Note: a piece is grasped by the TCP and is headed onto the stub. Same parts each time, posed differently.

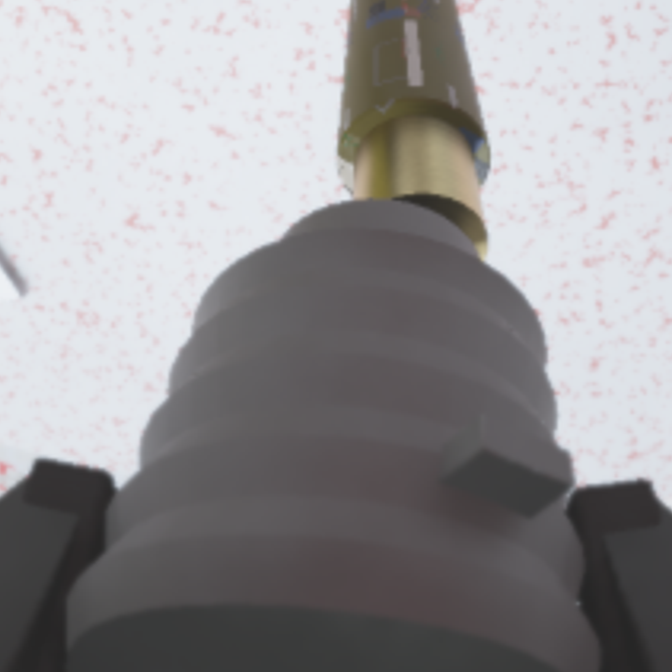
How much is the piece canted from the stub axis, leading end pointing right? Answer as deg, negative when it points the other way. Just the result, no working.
3
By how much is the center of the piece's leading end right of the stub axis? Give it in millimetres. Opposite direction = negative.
-5.7
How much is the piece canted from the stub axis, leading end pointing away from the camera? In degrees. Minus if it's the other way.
3
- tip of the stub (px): (419, 246)
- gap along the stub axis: 8.3 mm

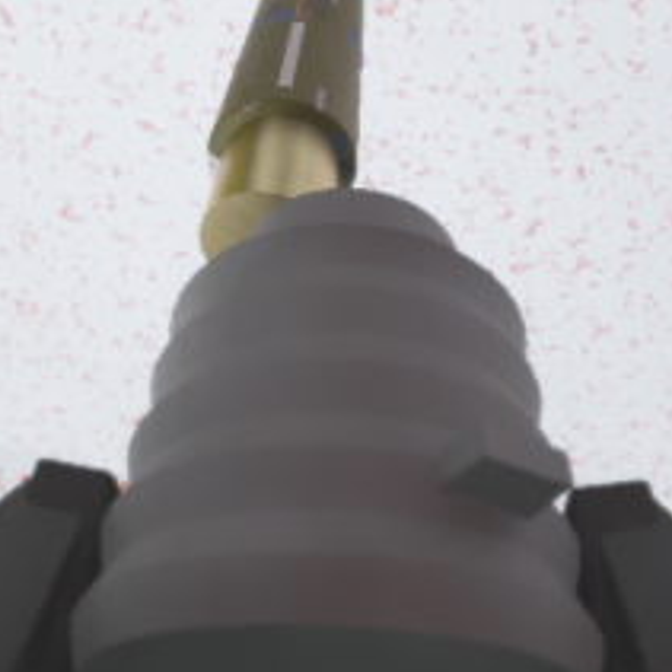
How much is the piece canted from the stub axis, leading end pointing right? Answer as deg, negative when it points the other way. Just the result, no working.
0
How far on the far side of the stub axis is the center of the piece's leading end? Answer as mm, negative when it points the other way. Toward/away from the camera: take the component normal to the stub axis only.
-4.7
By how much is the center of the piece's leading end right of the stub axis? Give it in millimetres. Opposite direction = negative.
11.3
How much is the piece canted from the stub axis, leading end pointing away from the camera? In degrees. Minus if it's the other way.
0
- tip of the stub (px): (265, 244)
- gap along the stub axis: 9.9 mm

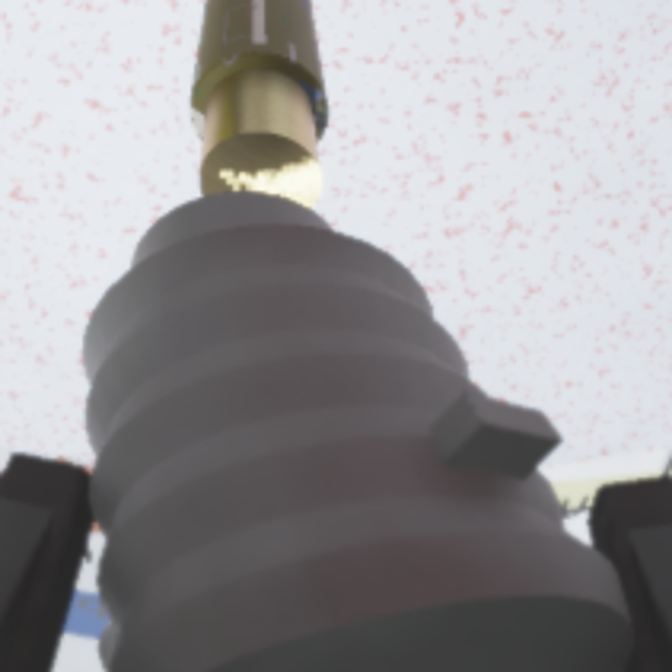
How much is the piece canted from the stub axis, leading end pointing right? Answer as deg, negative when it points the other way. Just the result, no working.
-9
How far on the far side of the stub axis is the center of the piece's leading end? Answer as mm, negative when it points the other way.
-1.0
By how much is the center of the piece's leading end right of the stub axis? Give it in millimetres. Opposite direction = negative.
-2.9
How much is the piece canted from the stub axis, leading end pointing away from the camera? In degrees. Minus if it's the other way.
1
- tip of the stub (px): (260, 182)
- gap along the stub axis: 25.7 mm

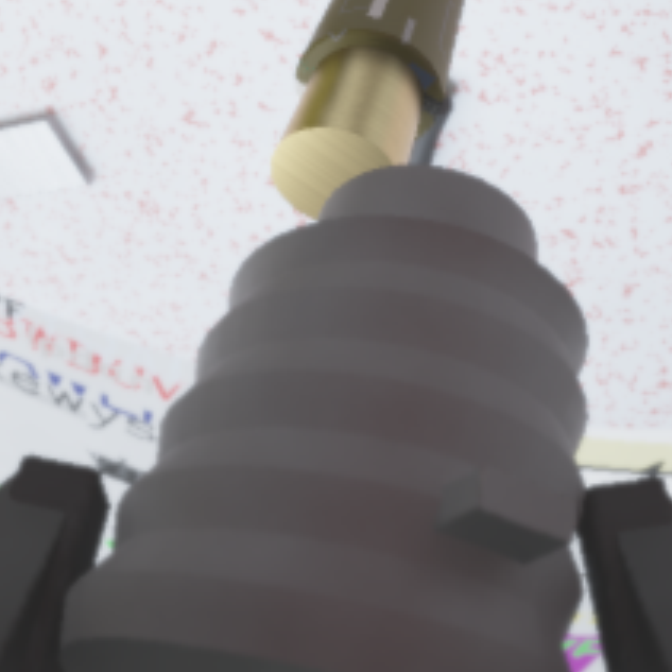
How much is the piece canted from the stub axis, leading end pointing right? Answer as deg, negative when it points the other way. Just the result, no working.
0
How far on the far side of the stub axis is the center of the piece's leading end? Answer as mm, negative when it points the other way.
-5.6
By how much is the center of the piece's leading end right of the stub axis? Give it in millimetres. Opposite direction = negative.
13.8
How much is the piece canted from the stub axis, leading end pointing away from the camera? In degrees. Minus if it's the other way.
0
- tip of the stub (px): (334, 178)
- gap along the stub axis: 14.6 mm

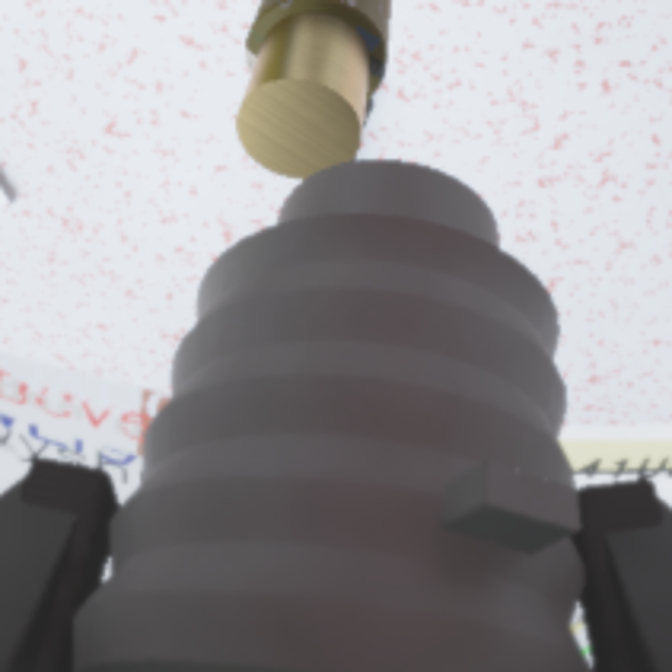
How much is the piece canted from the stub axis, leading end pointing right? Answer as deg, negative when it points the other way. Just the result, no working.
2
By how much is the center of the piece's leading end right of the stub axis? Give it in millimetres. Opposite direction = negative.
13.5
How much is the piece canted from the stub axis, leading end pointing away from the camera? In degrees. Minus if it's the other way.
-4
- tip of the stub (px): (298, 130)
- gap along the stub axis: 23.9 mm

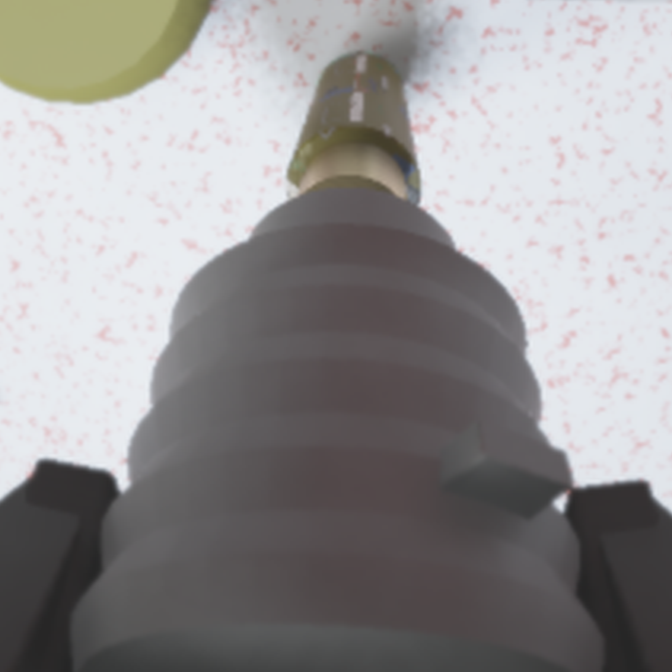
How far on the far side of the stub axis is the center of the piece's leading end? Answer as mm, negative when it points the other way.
-3.3
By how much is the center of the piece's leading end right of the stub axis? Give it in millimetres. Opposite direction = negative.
0.6
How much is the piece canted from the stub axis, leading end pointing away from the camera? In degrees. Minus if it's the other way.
-16
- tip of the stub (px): (350, 228)
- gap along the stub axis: 27.5 mm

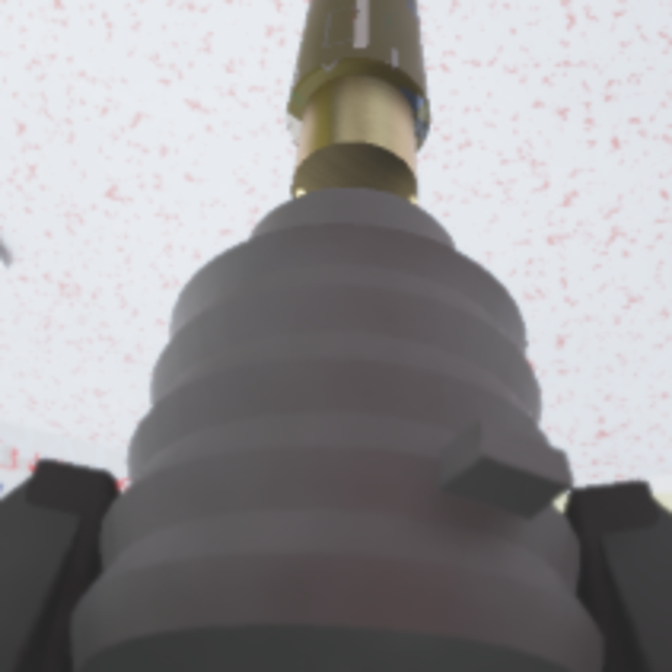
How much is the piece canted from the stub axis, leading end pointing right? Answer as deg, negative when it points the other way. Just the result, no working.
0
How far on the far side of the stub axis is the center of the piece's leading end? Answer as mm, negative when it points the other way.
0.0
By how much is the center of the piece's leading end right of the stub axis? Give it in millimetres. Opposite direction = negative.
0.0
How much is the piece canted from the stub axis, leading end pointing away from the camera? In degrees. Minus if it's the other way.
0
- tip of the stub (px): (354, 193)
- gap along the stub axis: 19.5 mm

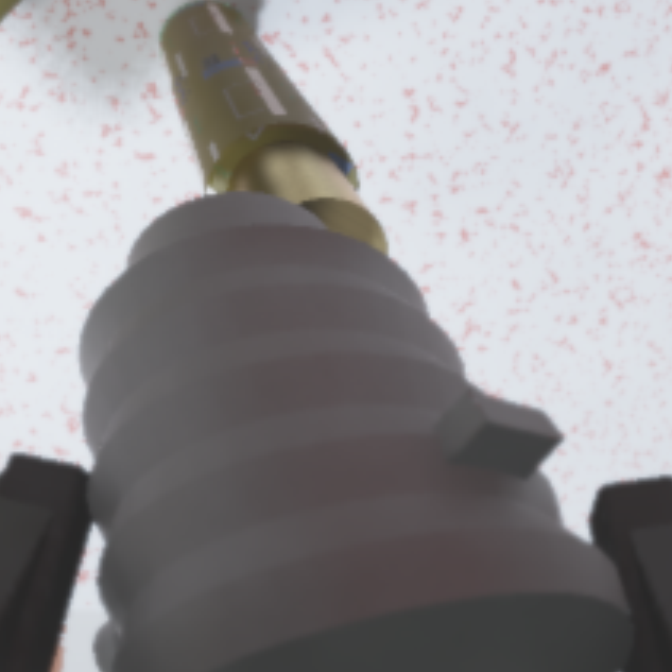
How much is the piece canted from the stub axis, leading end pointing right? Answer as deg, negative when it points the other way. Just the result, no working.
3
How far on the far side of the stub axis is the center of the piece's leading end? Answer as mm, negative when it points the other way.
-5.4
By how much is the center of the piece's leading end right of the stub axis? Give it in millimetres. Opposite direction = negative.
-11.5
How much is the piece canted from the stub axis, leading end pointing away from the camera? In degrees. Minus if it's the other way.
-7
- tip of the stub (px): (322, 255)
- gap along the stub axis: 6.1 mm
